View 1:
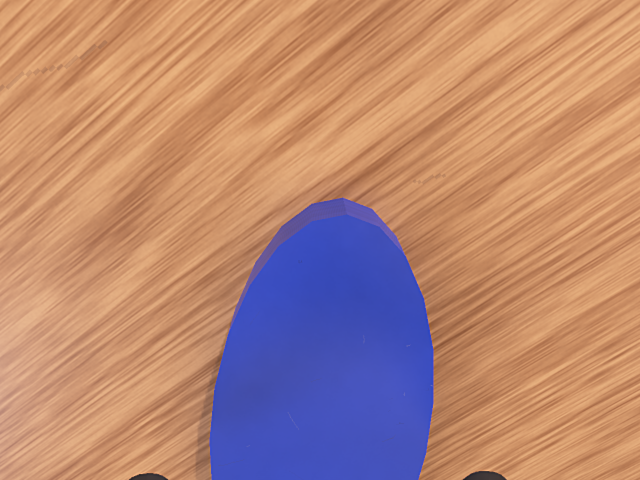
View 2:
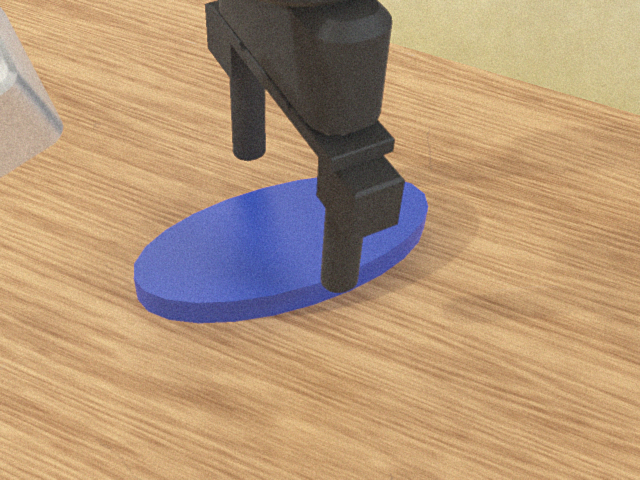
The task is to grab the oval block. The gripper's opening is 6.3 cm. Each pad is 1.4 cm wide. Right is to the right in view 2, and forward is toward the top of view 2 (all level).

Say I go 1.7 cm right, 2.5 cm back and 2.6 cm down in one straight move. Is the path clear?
No.
